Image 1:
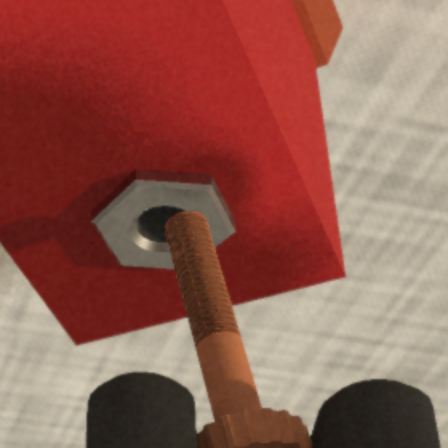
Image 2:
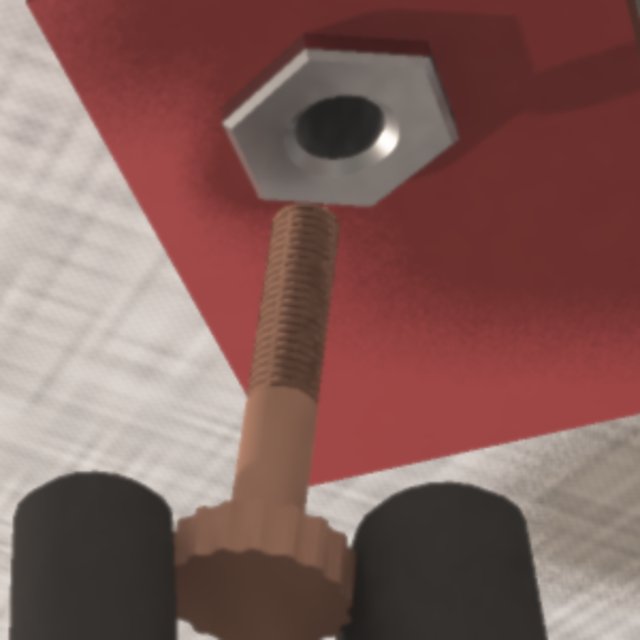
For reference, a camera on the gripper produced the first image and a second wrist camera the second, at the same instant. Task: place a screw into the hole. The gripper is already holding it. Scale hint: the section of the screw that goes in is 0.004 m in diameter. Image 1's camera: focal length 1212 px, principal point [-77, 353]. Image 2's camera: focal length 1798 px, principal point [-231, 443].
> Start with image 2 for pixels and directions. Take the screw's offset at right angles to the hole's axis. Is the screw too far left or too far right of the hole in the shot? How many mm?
Left, 2.5 mm

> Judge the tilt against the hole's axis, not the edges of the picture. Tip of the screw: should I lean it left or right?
Left.

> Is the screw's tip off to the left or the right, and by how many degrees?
The right, 10°

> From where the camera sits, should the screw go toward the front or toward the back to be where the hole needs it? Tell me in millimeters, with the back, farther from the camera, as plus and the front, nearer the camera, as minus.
-3.6 mm

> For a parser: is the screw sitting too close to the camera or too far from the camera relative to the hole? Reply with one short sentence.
It is too far from the camera.

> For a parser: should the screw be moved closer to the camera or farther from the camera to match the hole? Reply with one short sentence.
It should be moved closer to the camera.
